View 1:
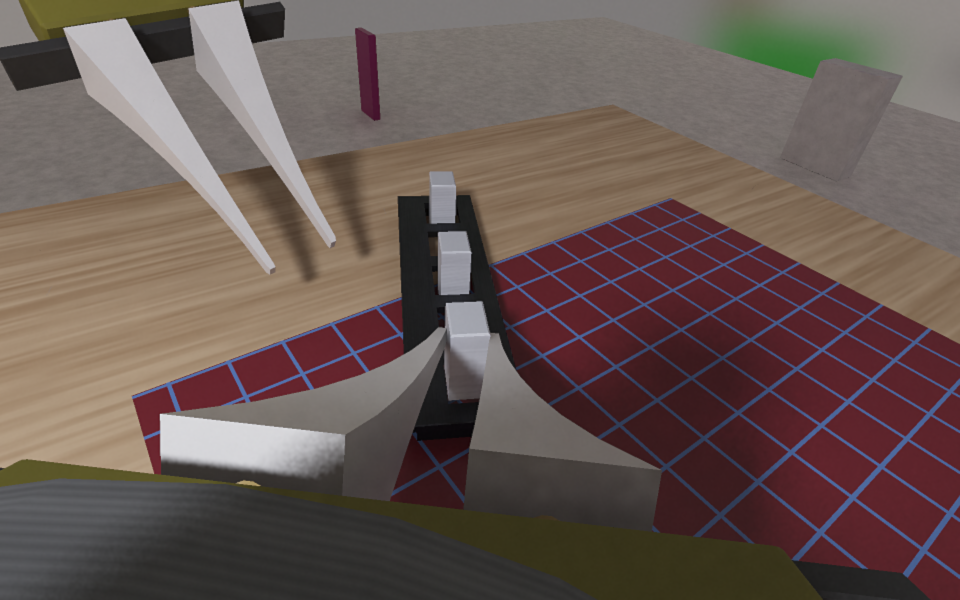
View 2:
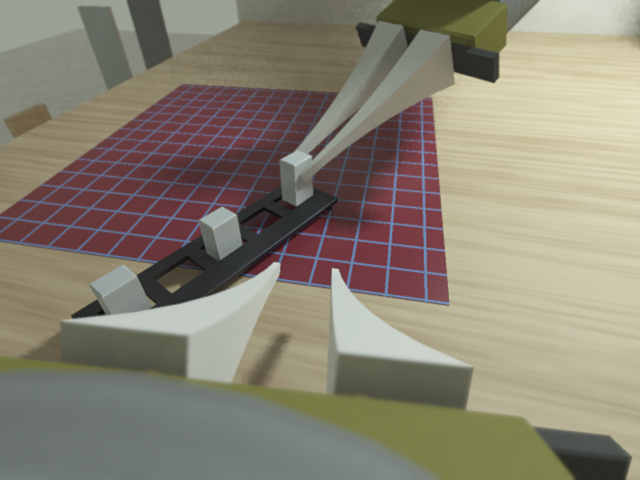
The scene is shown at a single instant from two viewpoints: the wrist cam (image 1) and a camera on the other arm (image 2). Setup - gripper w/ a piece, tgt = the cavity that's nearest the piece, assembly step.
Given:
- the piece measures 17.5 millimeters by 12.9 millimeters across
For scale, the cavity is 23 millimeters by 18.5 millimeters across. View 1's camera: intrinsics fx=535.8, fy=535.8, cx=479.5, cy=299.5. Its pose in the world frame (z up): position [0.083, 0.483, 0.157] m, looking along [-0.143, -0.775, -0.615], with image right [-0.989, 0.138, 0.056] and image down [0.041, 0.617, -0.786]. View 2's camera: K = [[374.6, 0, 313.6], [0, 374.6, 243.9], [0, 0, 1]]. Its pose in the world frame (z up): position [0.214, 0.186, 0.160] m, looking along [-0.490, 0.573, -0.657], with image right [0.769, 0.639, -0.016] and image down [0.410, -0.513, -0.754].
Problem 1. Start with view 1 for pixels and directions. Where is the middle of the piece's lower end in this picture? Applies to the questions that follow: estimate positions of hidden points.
(463, 382)
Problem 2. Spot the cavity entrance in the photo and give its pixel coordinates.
(469, 378)
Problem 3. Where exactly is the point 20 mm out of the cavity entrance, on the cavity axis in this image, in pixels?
(472, 339)
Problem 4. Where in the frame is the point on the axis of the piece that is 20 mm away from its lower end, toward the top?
(465, 342)
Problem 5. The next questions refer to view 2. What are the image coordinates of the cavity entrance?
(293, 198)
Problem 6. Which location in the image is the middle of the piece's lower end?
(297, 198)
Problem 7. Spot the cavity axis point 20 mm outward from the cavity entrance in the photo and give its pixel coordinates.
(291, 173)
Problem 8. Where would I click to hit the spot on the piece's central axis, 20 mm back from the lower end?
(296, 173)
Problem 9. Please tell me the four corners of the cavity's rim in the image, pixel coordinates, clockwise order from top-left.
(272, 201), (294, 187), (314, 195), (292, 210)
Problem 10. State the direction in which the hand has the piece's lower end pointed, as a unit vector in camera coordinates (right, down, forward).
[0.02, 0.76, 0.65]
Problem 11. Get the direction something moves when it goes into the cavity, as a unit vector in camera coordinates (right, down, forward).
[0.02, 0.75, 0.66]
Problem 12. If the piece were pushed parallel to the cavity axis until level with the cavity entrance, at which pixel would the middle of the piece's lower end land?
(297, 198)
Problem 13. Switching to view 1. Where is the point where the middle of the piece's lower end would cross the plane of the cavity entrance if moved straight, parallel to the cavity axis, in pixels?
(463, 382)
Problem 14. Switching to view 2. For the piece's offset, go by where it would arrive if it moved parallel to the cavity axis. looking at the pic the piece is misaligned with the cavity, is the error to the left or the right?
to the right
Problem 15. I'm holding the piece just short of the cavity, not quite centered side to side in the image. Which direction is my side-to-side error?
Rightward.
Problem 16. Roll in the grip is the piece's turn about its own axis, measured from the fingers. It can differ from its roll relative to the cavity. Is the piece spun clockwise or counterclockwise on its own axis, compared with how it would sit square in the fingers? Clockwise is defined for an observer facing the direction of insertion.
Counterclockwise
